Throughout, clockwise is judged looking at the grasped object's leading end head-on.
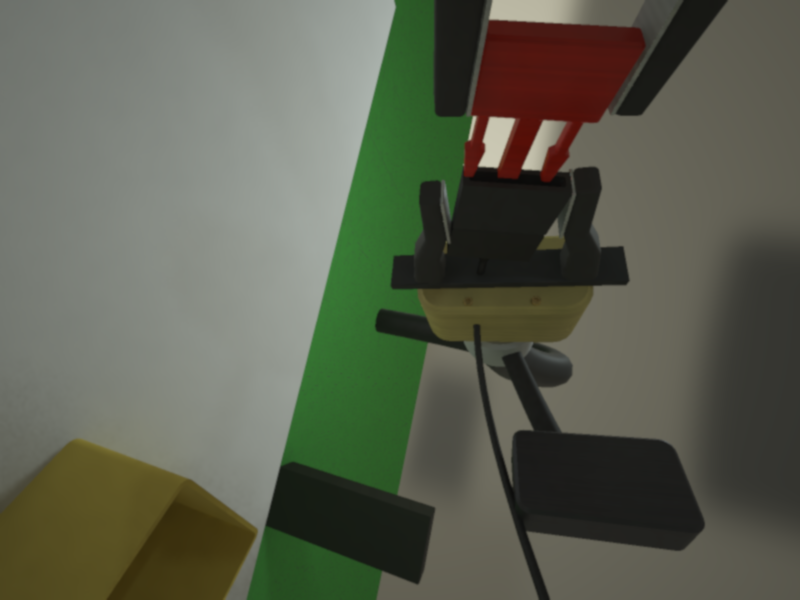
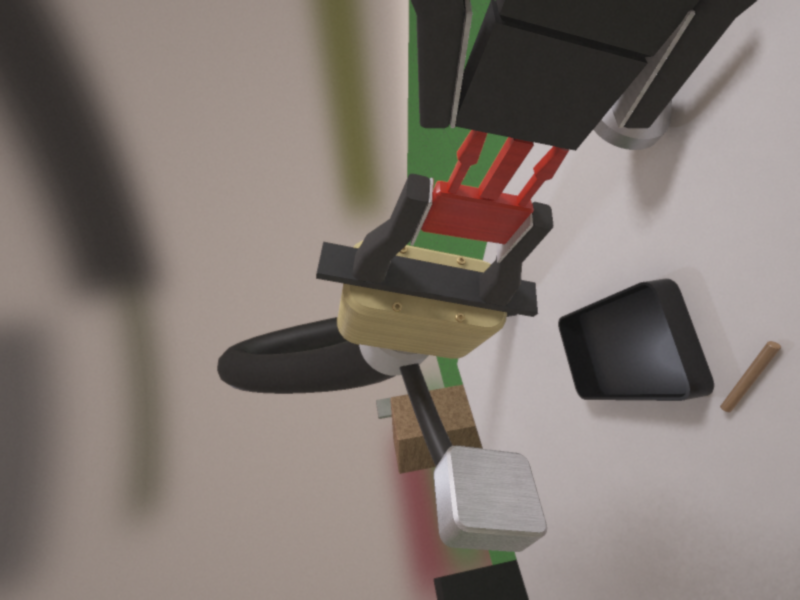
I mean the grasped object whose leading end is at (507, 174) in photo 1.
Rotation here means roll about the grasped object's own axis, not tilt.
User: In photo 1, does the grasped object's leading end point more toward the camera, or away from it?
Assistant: Away

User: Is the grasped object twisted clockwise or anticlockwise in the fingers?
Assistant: Anticlockwise

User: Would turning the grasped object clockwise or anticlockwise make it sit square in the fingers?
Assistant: Clockwise
